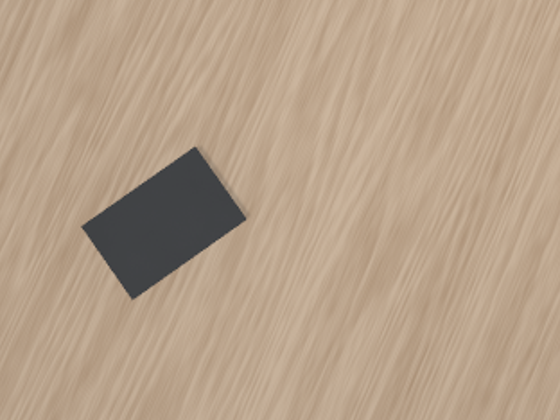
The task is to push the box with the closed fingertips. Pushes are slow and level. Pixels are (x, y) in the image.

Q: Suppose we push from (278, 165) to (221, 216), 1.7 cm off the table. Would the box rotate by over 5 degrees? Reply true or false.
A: true
